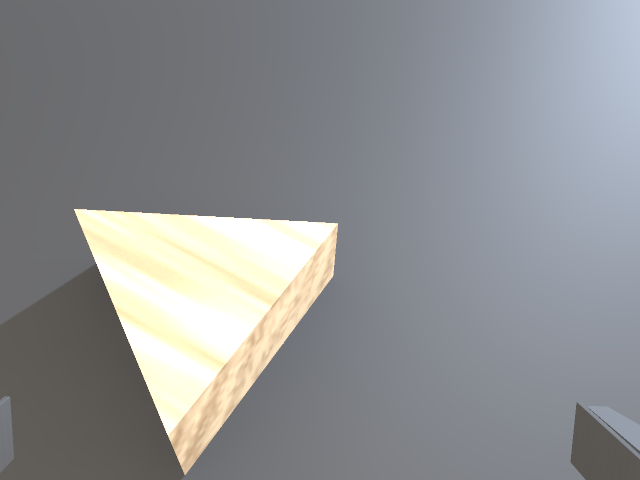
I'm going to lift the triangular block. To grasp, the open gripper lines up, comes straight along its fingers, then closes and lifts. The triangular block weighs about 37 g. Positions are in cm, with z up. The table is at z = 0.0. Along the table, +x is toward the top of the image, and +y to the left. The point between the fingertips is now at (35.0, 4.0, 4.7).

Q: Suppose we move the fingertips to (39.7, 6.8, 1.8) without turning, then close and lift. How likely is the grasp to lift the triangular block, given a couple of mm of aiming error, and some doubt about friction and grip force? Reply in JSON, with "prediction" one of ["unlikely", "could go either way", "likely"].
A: {"prediction": "could go either way"}

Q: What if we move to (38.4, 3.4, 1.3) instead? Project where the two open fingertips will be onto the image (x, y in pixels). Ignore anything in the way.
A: (132, 353) and (507, 358)
